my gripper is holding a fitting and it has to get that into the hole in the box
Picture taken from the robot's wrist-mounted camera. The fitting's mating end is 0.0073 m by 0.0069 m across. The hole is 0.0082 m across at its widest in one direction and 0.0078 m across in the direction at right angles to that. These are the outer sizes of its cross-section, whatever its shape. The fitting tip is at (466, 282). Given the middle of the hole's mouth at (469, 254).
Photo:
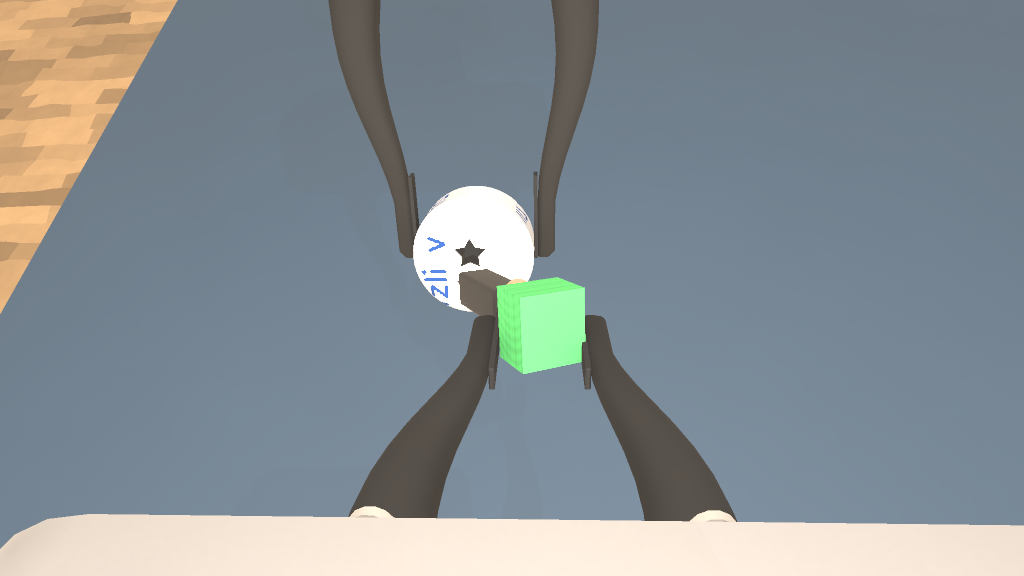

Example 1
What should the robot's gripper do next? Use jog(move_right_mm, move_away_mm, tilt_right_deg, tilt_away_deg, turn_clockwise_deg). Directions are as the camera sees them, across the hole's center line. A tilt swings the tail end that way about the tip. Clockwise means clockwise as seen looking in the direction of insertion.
jog(-1.5, -4.4, -22, 17, 0)
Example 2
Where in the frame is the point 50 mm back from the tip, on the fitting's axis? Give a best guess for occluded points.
(548, 327)
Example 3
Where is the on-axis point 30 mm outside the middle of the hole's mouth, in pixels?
(457, 291)
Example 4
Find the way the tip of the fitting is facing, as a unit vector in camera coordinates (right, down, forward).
[-0.41, -0.20, 0.89]
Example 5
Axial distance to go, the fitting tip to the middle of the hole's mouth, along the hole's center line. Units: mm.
11.2 mm
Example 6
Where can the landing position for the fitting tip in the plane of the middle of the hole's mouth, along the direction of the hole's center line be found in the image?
(470, 268)
